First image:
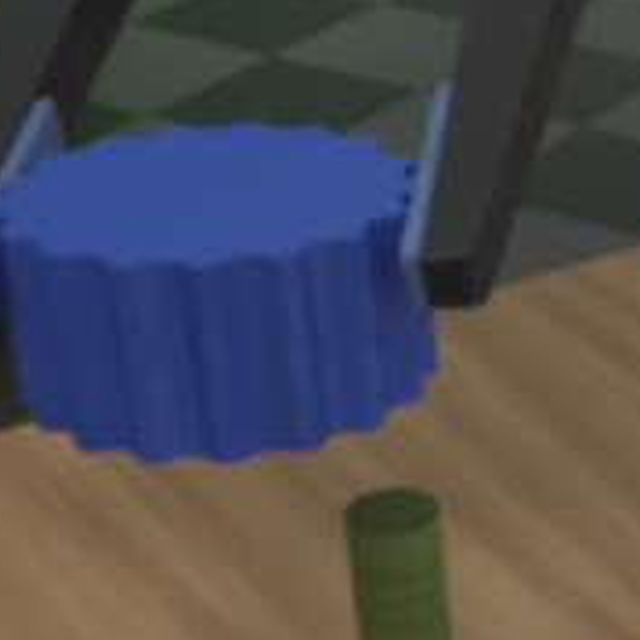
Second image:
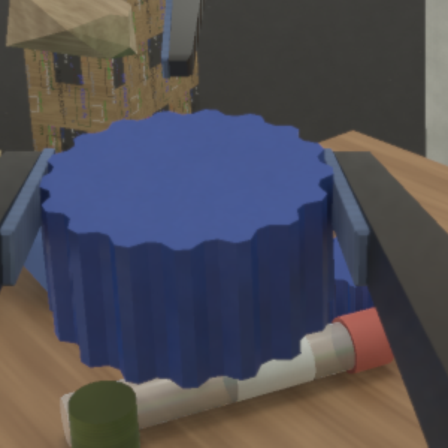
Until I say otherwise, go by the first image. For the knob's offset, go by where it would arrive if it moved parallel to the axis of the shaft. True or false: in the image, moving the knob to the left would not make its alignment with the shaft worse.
False

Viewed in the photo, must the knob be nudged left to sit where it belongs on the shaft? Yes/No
No

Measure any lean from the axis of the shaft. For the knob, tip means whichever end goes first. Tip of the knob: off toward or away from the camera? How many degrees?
Toward, 3.7°

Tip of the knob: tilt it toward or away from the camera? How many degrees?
Away, 3.7°
